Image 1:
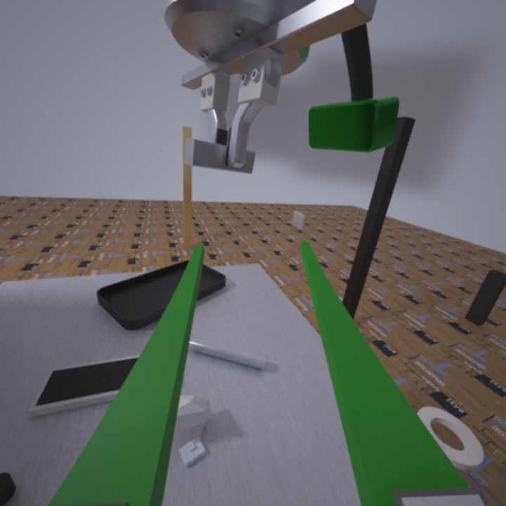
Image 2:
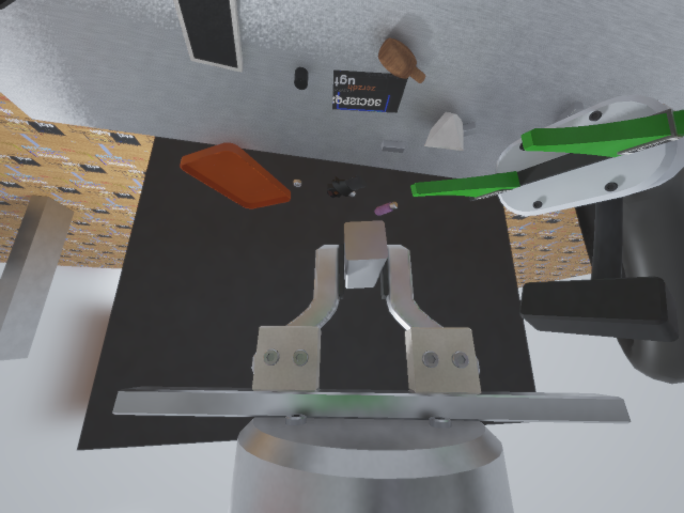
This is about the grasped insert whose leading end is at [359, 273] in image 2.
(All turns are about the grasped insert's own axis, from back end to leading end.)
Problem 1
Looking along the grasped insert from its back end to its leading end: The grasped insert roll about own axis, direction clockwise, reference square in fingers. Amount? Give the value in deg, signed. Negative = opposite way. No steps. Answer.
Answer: -4
